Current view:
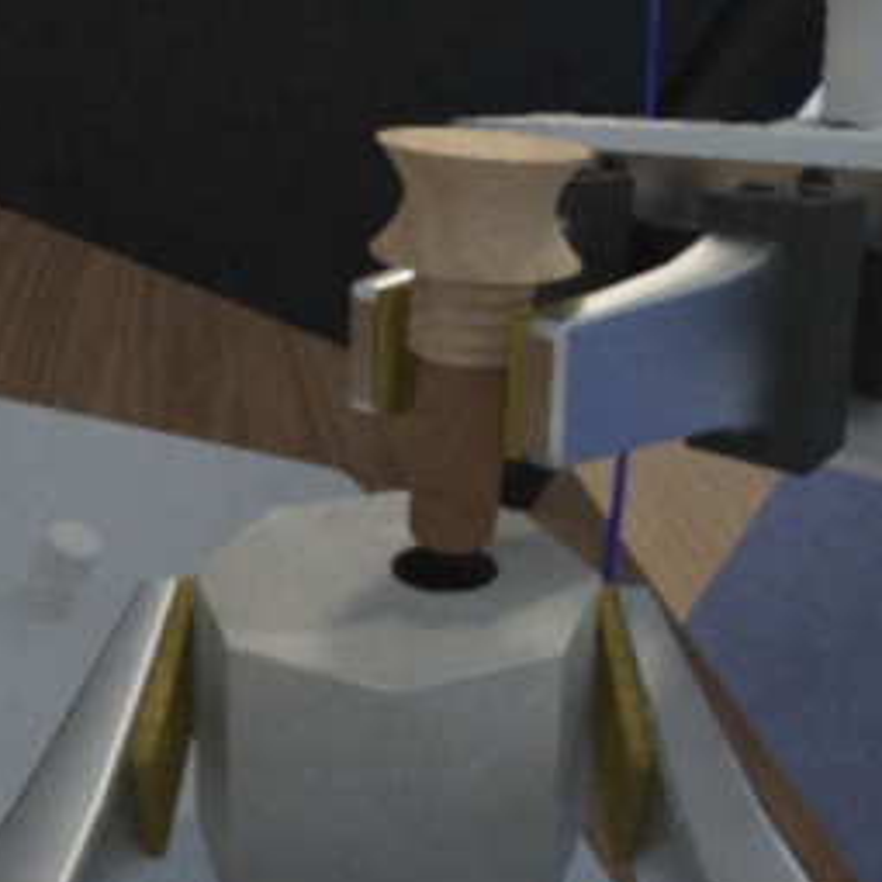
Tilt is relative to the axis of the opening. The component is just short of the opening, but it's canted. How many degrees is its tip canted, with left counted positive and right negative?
+3°
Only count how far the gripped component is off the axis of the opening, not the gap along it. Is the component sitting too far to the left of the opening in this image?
No
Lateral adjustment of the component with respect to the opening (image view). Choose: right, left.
Left
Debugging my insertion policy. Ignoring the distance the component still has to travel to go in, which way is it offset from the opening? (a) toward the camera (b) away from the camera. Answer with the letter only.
b
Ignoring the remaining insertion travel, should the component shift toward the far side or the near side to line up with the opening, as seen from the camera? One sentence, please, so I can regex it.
It should shift toward the near side.
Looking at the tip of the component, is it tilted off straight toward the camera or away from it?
Away
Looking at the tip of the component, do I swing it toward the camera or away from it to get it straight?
Toward
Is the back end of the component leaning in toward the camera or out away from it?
toward
